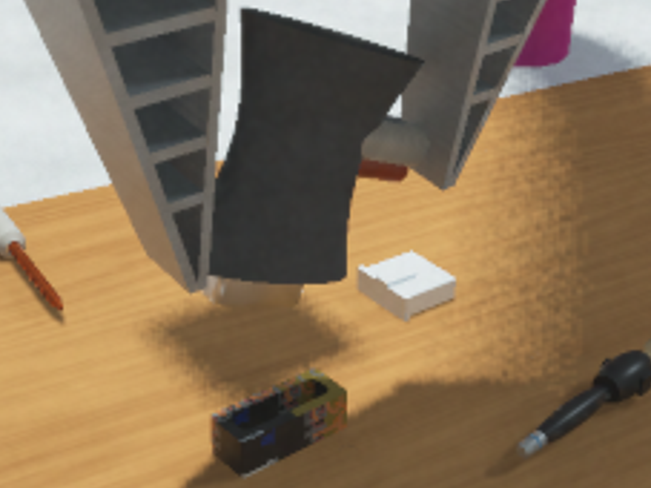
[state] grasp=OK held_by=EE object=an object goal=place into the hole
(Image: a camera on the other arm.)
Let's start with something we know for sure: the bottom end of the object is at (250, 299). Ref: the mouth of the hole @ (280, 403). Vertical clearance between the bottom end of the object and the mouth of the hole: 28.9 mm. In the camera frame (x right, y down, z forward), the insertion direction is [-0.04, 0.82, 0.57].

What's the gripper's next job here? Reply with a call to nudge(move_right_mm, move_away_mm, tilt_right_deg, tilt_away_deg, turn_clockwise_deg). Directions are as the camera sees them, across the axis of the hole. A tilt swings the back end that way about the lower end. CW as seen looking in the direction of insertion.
nudge(6.1, 3.2, -19, -12, 0)
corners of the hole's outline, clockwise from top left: (225, 416), (313, 376), (332, 390), (244, 432)
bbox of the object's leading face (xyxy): [202, 292, 295, 306]
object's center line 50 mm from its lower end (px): (329, 63)
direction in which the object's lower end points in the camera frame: [-0.34, 0.88, 0.34]
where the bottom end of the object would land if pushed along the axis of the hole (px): (252, 412)
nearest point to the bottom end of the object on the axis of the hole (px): (279, 291)
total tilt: 22°
